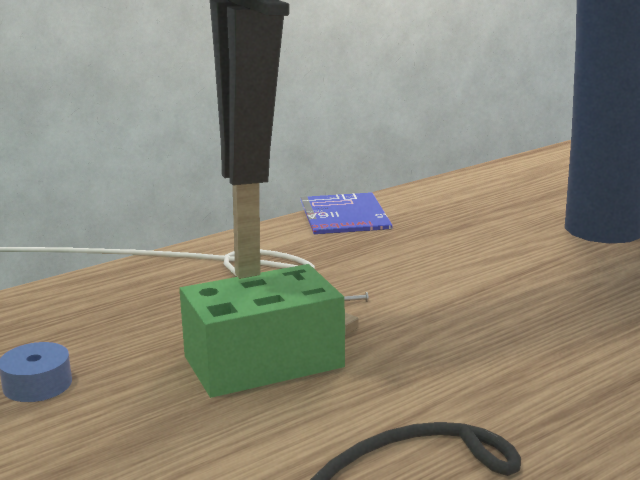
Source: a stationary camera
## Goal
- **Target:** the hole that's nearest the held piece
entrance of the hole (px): [253, 283]
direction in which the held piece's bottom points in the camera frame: [-0.02, 0.90, 0.43]
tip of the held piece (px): [247, 274]

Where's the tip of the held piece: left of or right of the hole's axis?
left

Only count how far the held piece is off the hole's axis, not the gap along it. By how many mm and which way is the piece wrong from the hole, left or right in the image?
3 mm left
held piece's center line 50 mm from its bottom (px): [246, 196]

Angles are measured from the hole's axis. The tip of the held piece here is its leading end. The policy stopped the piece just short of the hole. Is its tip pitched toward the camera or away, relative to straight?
Its tip is pitched away from the camera.

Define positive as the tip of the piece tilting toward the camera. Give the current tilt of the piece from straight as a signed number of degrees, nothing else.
-4

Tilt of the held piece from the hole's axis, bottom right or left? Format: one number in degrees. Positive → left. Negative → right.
1
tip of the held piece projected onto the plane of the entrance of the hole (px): [248, 281]
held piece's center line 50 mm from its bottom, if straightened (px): [243, 193]
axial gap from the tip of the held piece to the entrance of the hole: 4 mm
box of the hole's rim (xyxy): [240, 278, 267, 288]
